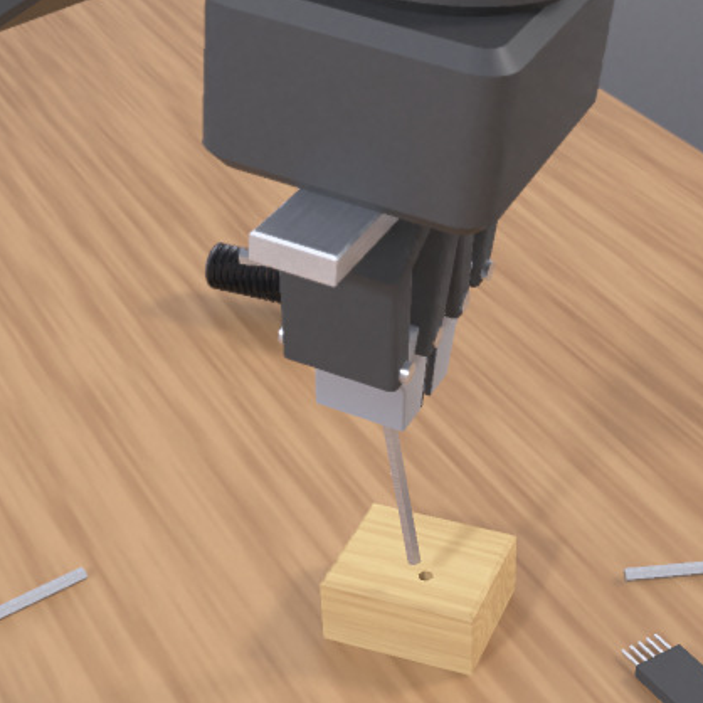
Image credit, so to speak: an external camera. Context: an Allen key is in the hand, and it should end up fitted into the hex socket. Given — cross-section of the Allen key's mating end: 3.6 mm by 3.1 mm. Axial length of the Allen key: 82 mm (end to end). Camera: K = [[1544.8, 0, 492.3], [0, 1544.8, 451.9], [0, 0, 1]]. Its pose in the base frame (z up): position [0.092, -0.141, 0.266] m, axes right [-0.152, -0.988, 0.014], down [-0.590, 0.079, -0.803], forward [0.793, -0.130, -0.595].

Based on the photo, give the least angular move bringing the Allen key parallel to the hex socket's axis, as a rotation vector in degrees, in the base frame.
[7, -2, 0]
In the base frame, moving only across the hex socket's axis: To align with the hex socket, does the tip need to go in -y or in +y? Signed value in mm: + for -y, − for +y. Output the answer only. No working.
3
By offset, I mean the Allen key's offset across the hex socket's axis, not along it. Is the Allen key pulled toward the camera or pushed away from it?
pulled
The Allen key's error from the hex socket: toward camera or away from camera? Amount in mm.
Toward camera, 3 mm.
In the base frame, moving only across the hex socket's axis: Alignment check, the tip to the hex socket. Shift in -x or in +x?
+x
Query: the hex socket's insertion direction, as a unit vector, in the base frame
[0.00, 0.00, -1.00]
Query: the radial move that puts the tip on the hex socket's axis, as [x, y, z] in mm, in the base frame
[2.8, -3.0, 0.0]
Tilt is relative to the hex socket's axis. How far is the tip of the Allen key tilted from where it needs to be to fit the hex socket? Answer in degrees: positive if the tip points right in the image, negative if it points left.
+7°
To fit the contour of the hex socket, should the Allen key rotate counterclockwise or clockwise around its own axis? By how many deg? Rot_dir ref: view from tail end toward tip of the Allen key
Unclear from this view: probably between 22° clockwise and 18° counterclockwise. I'd look again from closer, or from another side.
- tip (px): (414, 561)
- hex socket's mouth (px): (425, 576)
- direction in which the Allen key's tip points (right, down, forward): [0.11, 0.81, 0.58]
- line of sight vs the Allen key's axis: 51°
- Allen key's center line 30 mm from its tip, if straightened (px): (412, 460)
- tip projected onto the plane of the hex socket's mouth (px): (414, 584)
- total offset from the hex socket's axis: 4 mm
